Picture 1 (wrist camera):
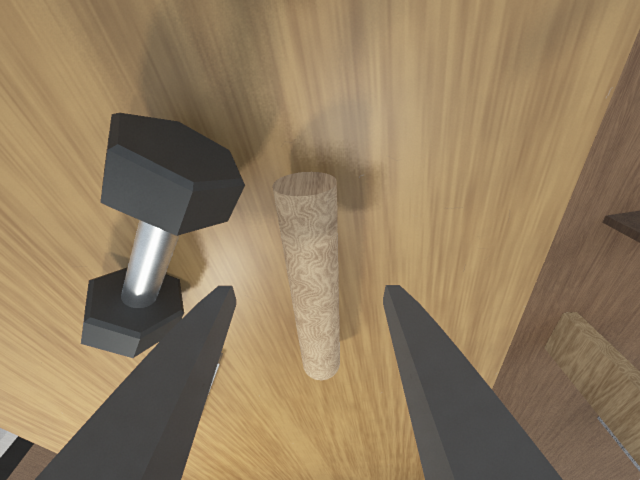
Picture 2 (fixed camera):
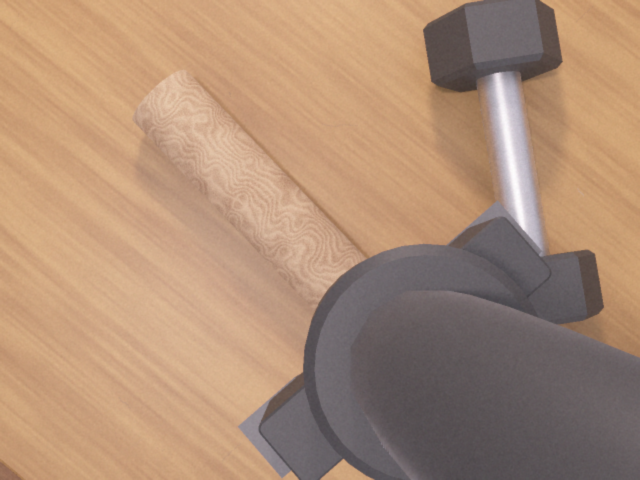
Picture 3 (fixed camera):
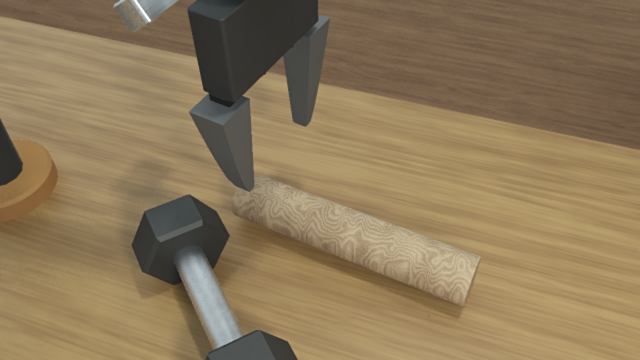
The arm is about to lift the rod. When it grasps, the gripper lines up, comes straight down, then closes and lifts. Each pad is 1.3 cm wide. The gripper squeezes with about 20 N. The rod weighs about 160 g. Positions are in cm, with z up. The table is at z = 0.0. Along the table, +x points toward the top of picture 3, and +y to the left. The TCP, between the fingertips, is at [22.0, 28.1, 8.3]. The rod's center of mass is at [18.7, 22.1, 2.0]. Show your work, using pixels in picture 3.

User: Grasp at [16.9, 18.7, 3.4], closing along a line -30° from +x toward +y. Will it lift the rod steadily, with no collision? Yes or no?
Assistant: Open fingertips: [374, 278] and [415, 209]
Their height above the table: 3.4 cm
Way in: clear.
The fingers overlap it by 0.7 cm from their tips.
They meet a corner or a slope.
That's too steep for friction to hold.
Answer: No
